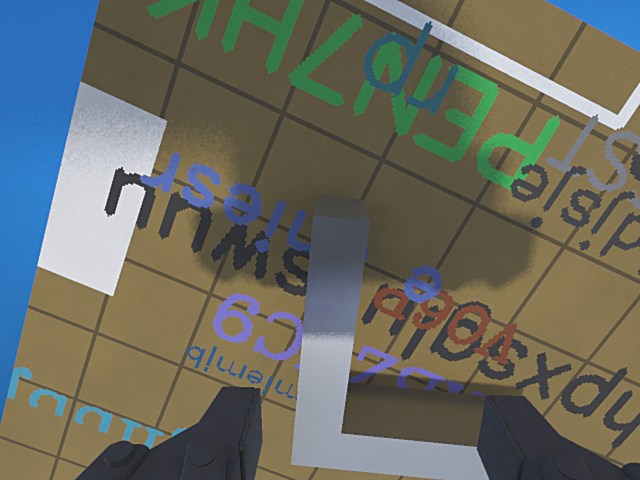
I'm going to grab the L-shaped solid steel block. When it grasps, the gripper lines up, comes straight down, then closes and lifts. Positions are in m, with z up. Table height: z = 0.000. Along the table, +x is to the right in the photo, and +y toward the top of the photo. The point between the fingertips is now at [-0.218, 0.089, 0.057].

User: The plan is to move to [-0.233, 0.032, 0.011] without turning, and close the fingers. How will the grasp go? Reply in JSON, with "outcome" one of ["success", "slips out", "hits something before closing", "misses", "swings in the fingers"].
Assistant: {"outcome": "hits something before closing"}

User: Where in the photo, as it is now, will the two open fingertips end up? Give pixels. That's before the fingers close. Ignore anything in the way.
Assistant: [248, 442] and [378, 447]

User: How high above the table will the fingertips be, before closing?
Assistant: 0.011 m
